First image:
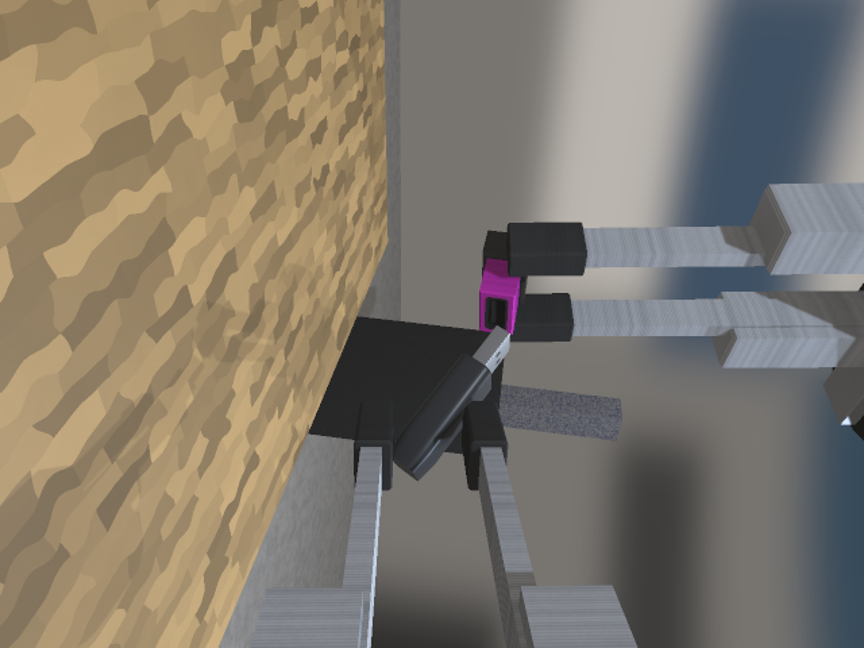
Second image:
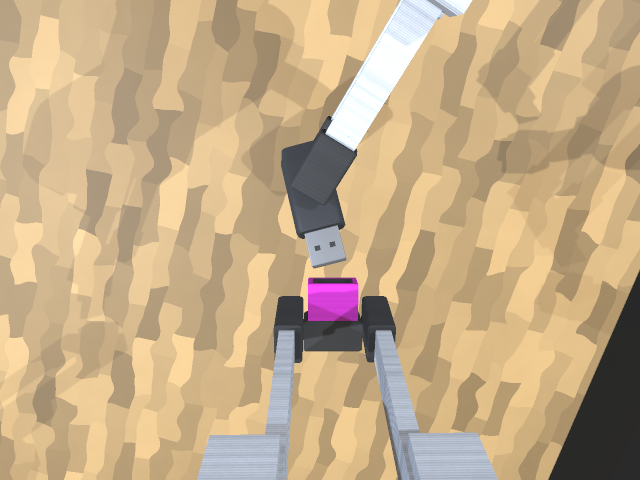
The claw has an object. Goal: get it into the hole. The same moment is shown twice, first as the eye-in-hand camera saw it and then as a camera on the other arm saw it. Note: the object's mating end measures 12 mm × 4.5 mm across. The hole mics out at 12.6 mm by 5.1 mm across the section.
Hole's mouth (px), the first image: [496, 314]
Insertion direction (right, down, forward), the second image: [-0.01, 0.98, 0.18]
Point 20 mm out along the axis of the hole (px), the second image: [333, 224]
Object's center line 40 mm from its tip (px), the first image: [414, 453]
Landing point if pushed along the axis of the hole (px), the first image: [507, 318]
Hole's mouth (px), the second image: [332, 280]
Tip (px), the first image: [503, 337]
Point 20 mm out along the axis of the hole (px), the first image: [484, 371]
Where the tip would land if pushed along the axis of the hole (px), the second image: [329, 283]
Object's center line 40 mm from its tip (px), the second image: [304, 159]

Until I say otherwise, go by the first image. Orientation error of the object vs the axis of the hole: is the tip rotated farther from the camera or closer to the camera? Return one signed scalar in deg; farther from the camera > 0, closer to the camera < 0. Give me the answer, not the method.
-17.0

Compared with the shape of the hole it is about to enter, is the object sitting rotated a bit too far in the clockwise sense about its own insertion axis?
Yes

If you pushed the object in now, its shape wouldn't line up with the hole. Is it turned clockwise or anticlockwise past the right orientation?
It's turned clockwise past it.
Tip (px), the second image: [329, 263]

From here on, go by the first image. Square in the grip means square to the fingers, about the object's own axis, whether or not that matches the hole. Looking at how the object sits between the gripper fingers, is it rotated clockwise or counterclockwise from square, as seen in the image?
Counterclockwise

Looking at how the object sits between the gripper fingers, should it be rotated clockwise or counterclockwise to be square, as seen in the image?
Clockwise
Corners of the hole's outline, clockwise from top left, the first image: [487, 298], [505, 300], [504, 329], [487, 327]

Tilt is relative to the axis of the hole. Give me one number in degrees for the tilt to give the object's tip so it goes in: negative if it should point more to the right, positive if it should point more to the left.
+24.5°

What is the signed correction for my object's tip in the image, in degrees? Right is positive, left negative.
-24.5°

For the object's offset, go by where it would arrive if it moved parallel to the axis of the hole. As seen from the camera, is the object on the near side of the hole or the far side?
far

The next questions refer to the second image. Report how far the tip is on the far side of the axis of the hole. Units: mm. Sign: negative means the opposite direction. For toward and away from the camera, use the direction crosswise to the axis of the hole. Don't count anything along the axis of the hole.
-3

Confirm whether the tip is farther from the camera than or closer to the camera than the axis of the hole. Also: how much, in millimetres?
Closer, 3 mm
